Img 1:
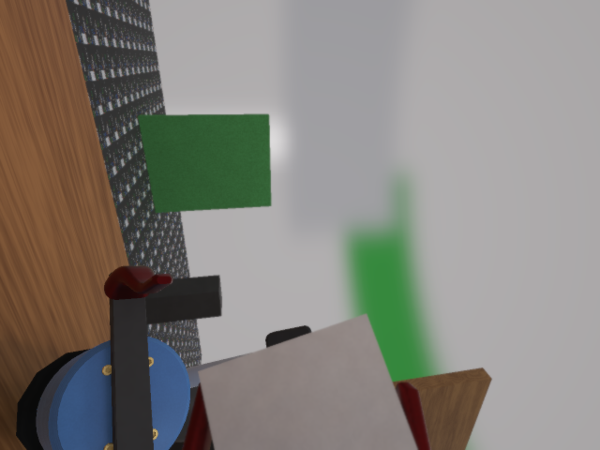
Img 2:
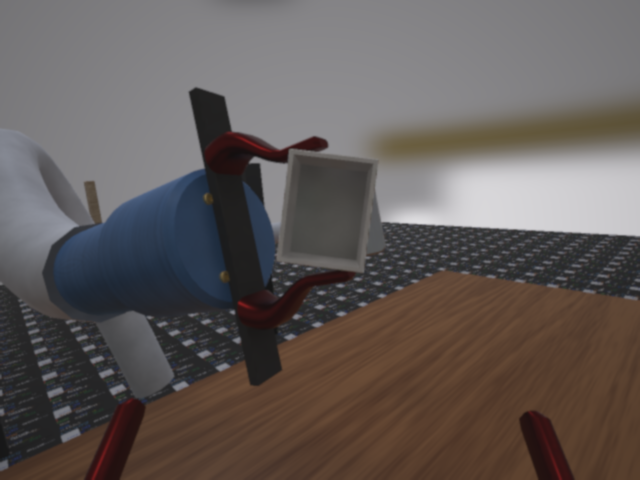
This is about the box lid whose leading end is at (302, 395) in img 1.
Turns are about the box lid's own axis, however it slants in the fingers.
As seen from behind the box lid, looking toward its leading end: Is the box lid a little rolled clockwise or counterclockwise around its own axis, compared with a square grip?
counterclockwise

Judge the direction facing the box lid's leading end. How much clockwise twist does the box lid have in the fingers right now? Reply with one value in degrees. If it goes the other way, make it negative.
+19
